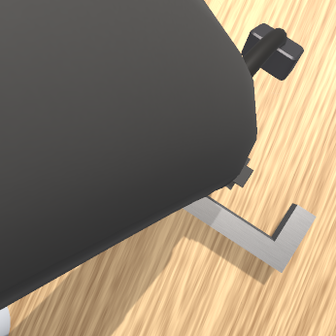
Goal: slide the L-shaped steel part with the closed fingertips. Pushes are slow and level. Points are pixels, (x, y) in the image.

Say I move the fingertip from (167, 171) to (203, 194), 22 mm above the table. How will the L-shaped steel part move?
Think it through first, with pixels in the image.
In the image, it goes mostly right.
The center of mass is at (250, 227).
The push's line passes through the center of mass.
Pushing right, through the center of mass, slides it with almost no turn.
Answer: It slides along with almost no turn.
